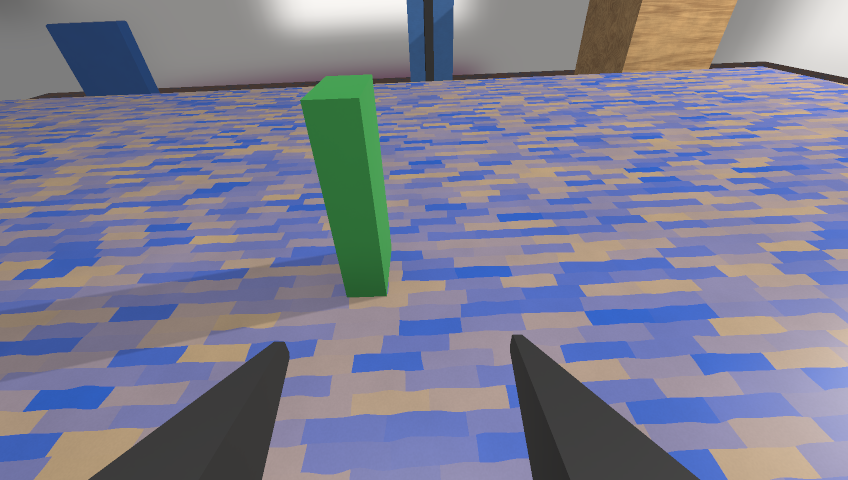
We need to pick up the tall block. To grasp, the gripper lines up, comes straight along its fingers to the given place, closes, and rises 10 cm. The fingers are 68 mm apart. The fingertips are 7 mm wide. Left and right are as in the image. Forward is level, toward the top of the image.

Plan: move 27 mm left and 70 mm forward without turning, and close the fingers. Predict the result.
The fingers miss it, and close on air.

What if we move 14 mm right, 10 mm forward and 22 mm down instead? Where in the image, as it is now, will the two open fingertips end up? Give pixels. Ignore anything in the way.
[349, 360] and [535, 355]

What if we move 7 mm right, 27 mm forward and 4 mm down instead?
[333, 293] and [514, 287]
